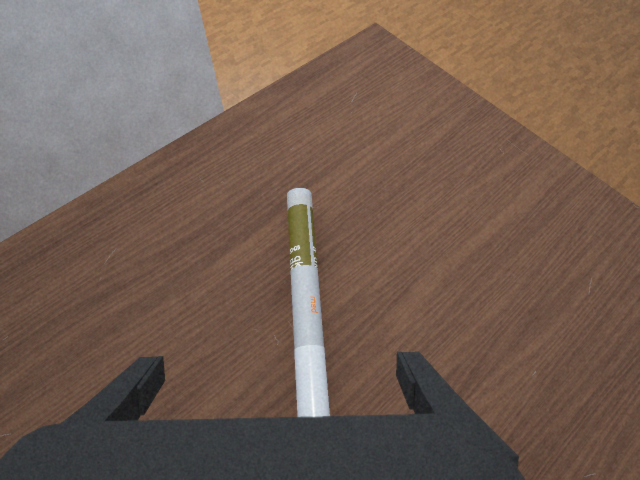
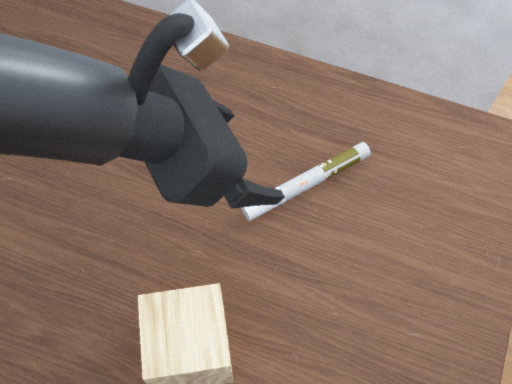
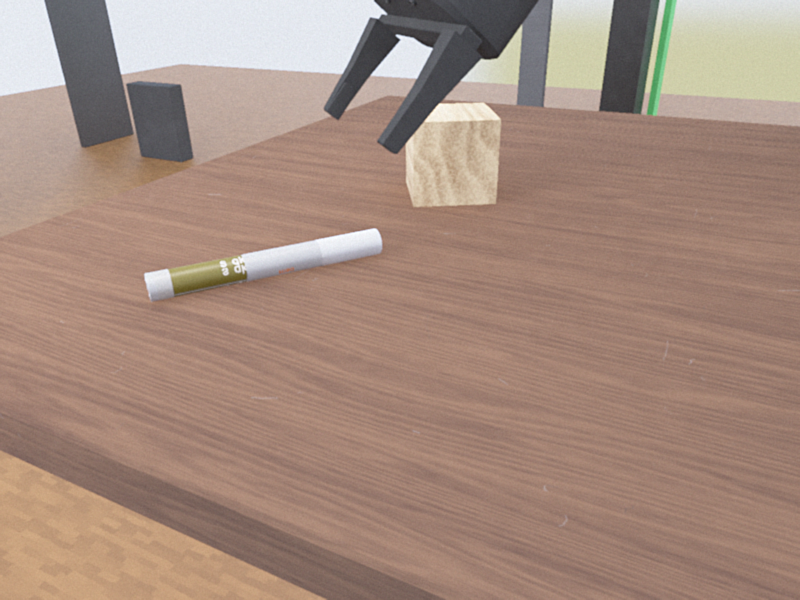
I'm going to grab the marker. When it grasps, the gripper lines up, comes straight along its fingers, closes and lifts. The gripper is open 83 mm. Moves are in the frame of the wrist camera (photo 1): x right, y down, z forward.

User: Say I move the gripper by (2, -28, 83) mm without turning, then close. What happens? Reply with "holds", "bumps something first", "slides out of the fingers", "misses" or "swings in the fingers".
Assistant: misses

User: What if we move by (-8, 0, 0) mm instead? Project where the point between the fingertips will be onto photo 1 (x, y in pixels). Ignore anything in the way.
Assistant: (259, 365)

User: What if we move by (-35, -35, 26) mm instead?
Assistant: (203, 263)

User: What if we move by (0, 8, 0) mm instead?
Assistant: (281, 387)

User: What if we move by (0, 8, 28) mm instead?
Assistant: (287, 366)

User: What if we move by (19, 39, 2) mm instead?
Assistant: (334, 469)

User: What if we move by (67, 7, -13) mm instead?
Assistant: (480, 397)

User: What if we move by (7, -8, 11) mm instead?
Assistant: (301, 337)

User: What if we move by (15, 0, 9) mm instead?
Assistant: (322, 357)
